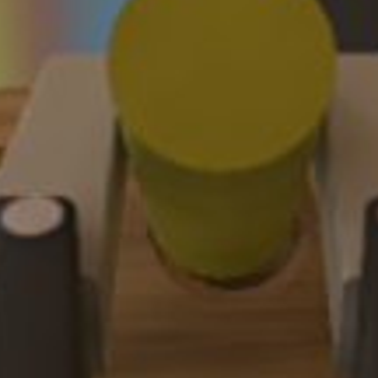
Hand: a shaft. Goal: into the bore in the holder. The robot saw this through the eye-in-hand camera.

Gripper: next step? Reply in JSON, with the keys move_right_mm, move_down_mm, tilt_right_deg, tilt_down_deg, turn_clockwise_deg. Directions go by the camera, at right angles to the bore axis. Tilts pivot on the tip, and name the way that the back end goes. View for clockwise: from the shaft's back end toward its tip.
{"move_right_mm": 0.3, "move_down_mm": 0.5, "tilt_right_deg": -7, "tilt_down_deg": 4, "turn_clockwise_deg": 0}
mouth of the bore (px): (232, 218)
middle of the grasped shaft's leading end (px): (221, 204)
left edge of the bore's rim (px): (162, 219)
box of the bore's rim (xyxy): [163, 149, 302, 288]
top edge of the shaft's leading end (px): (221, 134)
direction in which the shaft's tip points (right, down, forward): [0.00, 0.26, 0.96]
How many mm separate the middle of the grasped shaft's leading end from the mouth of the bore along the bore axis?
Unclear when looking along the axis: roughly 0 to 17 mm. A side view would help.
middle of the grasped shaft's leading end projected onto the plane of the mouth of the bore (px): (230, 214)
